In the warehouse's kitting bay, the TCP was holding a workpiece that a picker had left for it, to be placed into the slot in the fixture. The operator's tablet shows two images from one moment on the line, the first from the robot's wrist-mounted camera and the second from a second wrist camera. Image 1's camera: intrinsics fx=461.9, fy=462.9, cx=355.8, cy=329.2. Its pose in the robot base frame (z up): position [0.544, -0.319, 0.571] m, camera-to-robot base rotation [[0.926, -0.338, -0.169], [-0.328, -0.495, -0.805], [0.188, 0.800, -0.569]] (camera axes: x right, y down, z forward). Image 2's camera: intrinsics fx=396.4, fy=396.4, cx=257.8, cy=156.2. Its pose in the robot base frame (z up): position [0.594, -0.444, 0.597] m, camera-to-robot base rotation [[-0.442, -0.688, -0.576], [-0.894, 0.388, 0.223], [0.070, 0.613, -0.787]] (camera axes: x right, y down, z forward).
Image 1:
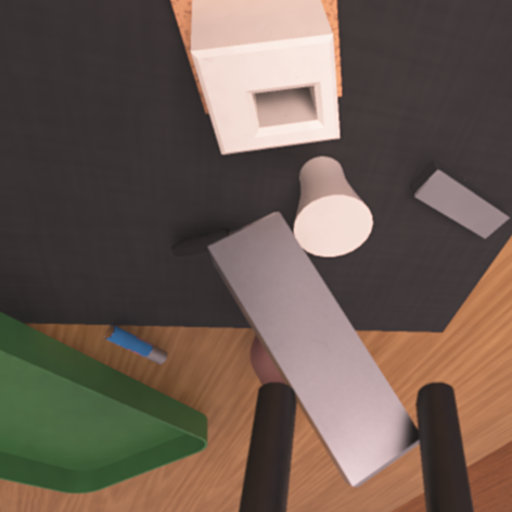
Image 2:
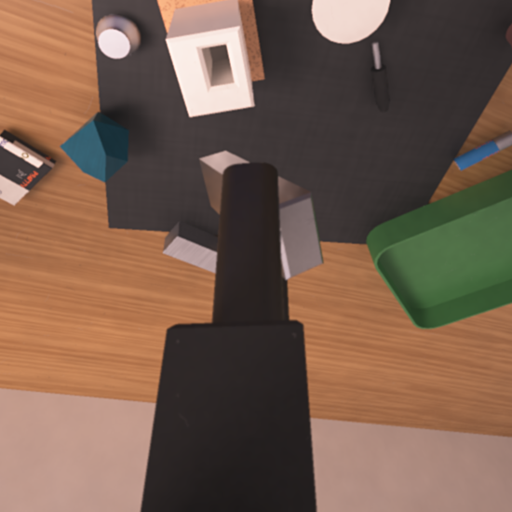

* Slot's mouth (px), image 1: (286, 110)
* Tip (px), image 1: (243, 235)
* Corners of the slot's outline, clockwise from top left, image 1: (252, 96), (315, 88), (318, 123), (259, 131)
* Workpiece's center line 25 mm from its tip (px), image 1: (295, 318)
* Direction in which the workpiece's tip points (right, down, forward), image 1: [-0.53, -0.84, 0.13]
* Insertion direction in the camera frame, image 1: [-0.19, -0.80, 0.57]
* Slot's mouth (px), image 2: (218, 67)
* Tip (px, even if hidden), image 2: (217, 178)
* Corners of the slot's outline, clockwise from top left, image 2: (201, 49), (226, 45), (234, 84), (210, 88)
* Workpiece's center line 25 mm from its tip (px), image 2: (240, 194)
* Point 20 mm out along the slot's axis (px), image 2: (218, 87)
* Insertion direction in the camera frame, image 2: [-0.07, -0.61, 0.79]
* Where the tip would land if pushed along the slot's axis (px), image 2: (218, 98)
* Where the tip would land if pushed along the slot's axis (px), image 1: (234, 107)

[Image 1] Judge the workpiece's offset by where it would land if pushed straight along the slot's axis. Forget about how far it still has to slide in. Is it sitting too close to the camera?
Yes

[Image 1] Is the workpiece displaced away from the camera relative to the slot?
No

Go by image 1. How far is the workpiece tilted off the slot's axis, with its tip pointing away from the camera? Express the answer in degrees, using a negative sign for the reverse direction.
-23.5

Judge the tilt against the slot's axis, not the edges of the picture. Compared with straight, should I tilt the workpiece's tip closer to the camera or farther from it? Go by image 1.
Farther from the camera.

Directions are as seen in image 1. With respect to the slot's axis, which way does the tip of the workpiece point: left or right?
Left

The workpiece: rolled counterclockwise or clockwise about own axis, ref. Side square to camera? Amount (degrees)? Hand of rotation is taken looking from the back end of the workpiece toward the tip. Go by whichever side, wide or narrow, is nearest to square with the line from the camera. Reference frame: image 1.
10.1° clockwise

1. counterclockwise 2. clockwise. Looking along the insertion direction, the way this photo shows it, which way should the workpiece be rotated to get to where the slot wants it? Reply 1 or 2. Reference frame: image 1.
1

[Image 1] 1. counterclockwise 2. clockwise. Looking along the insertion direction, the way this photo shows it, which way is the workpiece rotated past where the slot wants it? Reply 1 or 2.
2

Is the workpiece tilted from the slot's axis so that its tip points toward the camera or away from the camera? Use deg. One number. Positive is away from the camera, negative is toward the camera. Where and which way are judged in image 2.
28.1
